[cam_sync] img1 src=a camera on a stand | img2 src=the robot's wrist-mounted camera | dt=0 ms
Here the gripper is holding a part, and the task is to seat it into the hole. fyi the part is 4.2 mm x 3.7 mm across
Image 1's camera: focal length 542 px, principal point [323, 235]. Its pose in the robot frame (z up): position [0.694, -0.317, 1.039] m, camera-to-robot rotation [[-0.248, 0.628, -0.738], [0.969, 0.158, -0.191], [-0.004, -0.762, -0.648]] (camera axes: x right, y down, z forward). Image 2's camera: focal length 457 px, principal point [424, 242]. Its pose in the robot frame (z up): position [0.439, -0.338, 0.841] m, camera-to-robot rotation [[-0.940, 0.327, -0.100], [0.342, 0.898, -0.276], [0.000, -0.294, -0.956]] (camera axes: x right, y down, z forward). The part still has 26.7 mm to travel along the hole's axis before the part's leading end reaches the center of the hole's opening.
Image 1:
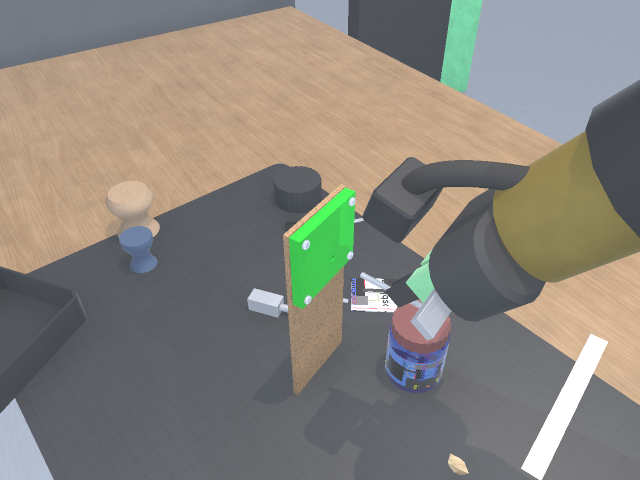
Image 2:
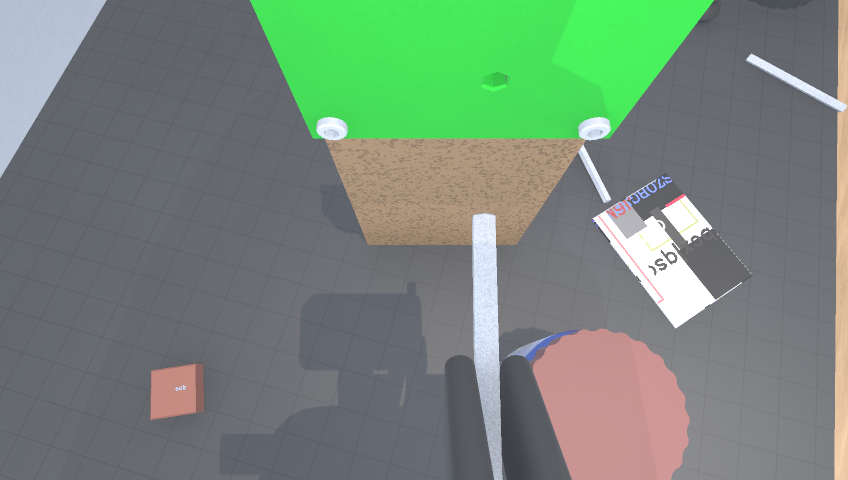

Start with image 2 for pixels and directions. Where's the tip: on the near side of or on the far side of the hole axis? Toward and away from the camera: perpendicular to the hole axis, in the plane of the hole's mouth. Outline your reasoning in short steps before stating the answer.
Image 2: tip at [483, 216], hole at [495, 81]
Image 1: tip at [361, 274], hole at [332, 258]
Let g be the gap along the axis, d the offset away from image 2's camera, and s the offset to the right in image 2
s ≈ -3.1 mm
In image 2 it looks 21.0 mm out along the axis: 0.81 g + 0.59 d + 0.01 s = 21.0
In image 1 it looks 2.2 mm across the axis (down is positive): 0.55 d - 0.84 s = 2.2
Solving: g = 26.5 mm, d = -0.7 mm
=> near side
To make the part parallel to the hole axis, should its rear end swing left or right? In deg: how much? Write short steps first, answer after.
Tip at [483, 216]
30 mm back along its center line: [487, 404]
If it were straight, that would be at [491, 405]
The difference has a component of 4.2 px left
At about 6.7 px/mm, that's 4.2 / 6.7 = 0.6 mm
Its rear end leans asin(0.6 / 30) = 1° that way, so its tip points right
=> 1° right
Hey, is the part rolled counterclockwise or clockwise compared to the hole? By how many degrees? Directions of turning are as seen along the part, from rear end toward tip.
0°
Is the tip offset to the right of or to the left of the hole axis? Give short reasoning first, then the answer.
Tip at [483, 216], hole at [495, 81]
Gap along the axis ≈ 26.7 mm
Pushed straight in, it lands at [477, 80]
Its miss has a component of 17.1 px left
Scale that way ≈ 5.47 px/mm
Offset = 17.1 / 5.47 = 3.1 mm
=> left
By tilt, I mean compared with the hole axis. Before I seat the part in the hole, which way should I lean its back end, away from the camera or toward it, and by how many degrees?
Toward the camera, by 3 degrees.
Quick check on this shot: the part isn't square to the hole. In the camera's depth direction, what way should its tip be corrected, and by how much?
Away from the camera, 3°
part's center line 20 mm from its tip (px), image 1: [385, 287]
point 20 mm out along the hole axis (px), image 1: [355, 268]
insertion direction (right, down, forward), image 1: [-0.83, -0.36, 0.43]
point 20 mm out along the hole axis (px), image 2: [500, 180]
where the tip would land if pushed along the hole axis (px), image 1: [330, 260]
